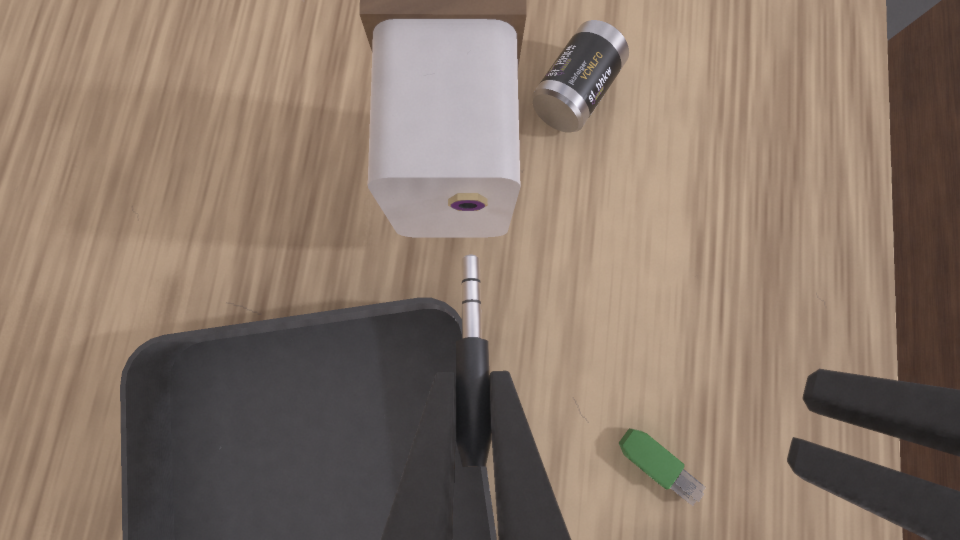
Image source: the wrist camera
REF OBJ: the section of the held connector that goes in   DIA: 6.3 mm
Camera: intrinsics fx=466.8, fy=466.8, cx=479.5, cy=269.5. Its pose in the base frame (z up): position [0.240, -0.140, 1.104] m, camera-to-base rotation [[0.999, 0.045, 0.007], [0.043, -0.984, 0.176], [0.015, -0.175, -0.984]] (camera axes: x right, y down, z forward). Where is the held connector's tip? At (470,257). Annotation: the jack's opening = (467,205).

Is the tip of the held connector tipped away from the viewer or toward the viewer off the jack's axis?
Away
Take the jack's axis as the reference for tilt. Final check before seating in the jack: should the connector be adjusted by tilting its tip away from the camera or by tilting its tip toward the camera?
It should be adjusted by tilting its tip 13° toward the camera.
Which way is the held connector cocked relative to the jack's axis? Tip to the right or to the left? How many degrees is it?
Left, 1°
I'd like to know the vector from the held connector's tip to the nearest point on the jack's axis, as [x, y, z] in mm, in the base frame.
[-0.9, 0.0, 0.5]
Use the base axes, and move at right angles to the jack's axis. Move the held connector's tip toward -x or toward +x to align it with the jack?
-x
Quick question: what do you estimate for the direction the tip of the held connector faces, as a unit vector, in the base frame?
[-0.06, 0.97, -0.23]
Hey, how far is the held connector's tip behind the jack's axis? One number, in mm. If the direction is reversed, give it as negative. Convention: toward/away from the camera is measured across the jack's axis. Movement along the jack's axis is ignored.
0.5
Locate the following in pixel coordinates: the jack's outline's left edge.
(458,205)
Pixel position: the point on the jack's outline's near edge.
(467,202)
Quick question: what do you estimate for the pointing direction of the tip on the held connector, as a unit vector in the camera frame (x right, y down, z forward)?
[-0.02, -0.92, 0.40]
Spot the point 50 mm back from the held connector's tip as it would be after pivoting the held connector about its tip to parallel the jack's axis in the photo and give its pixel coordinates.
(471,407)
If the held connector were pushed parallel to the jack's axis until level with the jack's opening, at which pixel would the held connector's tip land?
(470,206)
